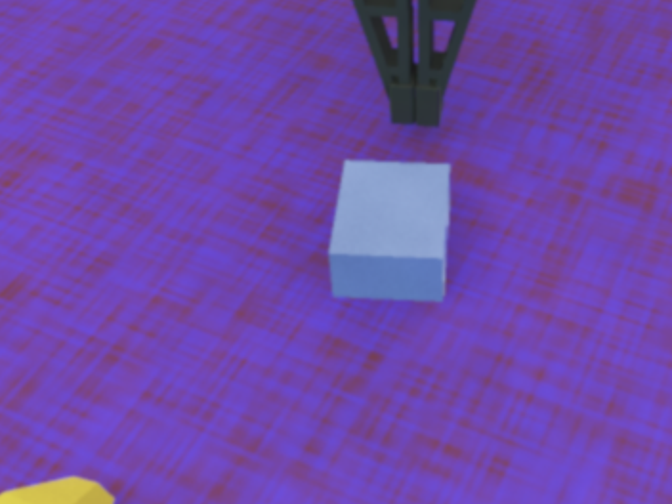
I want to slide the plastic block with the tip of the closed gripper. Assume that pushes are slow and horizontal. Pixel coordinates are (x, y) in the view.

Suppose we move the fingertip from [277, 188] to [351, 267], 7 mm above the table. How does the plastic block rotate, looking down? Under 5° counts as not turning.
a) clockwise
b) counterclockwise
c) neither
b
